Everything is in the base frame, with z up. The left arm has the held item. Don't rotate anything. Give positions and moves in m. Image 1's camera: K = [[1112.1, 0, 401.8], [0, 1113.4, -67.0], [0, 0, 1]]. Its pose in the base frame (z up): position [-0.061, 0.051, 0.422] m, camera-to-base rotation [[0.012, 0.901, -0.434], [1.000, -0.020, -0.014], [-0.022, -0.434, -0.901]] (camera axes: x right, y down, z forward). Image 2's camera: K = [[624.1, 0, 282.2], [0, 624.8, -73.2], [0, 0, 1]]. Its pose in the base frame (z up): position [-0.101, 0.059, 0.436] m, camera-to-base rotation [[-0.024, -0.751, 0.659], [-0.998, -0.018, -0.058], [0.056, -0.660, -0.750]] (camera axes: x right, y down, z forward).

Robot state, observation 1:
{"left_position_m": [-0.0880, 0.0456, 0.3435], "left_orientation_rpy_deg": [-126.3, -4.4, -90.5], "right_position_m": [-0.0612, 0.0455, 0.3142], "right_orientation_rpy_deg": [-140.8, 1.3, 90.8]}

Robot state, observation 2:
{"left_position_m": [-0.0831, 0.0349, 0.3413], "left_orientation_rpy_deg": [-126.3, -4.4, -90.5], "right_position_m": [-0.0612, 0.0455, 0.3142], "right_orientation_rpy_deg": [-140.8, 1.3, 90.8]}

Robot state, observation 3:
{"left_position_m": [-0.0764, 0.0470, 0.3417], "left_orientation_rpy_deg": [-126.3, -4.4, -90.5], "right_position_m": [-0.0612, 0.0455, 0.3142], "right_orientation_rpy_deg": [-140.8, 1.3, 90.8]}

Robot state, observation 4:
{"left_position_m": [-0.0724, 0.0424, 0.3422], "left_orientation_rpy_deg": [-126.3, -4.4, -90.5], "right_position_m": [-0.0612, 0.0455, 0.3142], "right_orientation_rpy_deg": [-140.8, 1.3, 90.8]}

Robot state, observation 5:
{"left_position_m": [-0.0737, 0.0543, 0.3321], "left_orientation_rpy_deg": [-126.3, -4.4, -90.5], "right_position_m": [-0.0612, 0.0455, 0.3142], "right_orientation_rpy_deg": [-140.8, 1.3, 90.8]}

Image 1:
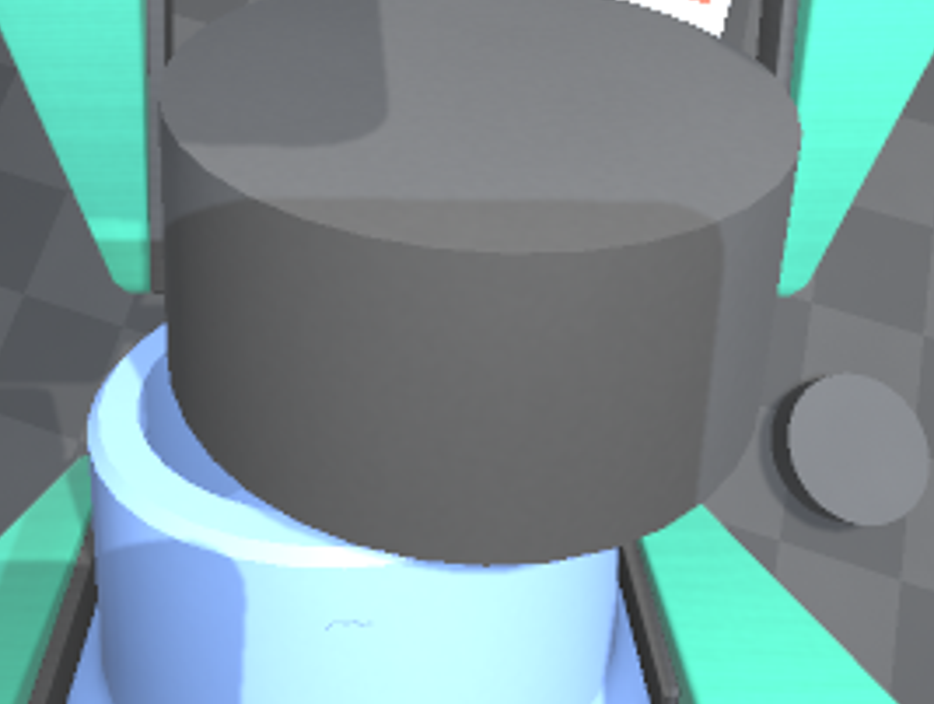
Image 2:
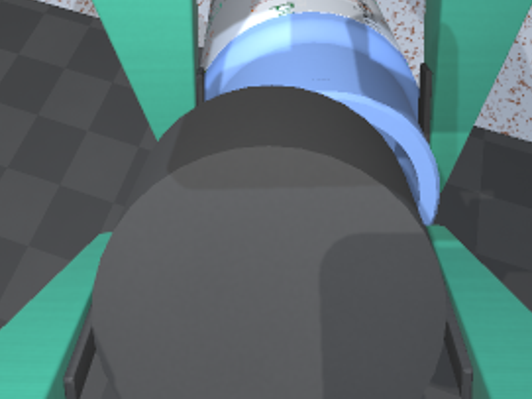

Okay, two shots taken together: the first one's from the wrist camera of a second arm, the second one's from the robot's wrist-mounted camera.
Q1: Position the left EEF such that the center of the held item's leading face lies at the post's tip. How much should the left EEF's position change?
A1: [0.0033, -0.0083, -0.0021]

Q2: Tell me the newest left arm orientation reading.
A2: [-126.3, -4.4, -90.5]
